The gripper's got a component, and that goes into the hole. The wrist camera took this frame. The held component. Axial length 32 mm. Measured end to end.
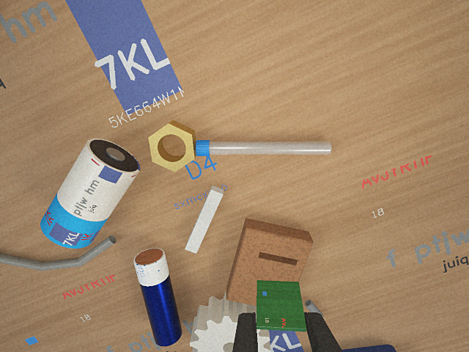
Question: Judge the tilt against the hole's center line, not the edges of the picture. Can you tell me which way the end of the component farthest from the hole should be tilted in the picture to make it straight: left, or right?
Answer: Right
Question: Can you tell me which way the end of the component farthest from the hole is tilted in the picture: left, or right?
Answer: Left
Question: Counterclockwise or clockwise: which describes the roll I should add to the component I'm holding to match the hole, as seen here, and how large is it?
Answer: Clockwise, 14°.
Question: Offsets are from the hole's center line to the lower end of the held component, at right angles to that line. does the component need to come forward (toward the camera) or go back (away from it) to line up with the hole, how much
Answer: back, 4.1 mm
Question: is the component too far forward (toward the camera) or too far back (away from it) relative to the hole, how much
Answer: too far forward, 4.1 mm
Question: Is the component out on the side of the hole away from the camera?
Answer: No
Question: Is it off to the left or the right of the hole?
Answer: left
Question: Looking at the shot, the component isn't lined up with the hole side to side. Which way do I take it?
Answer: Right
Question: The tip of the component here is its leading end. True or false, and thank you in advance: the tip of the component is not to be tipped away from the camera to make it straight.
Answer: False
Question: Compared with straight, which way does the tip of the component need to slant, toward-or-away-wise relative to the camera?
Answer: Away from the camera
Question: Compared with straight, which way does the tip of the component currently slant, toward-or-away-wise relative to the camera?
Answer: Toward the camera
